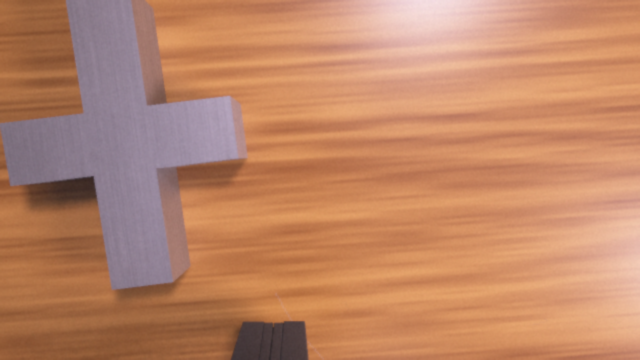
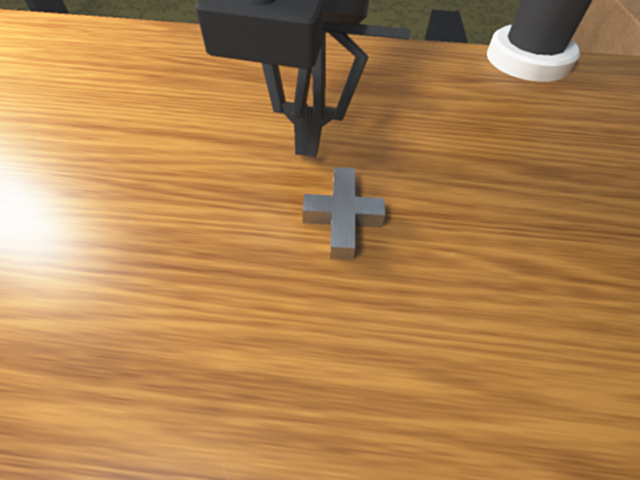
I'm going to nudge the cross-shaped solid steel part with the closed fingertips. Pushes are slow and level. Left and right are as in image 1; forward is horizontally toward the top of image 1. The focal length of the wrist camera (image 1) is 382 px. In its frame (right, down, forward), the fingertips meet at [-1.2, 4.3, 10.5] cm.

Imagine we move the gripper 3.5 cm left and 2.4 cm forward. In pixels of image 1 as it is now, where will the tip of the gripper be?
[144, 252]

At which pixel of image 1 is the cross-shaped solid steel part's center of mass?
[133, 142]

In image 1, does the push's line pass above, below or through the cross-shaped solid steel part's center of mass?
Below it

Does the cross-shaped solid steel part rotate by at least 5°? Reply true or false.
true

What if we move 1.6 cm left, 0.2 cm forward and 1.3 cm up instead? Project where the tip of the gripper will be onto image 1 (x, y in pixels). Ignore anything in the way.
[204, 354]
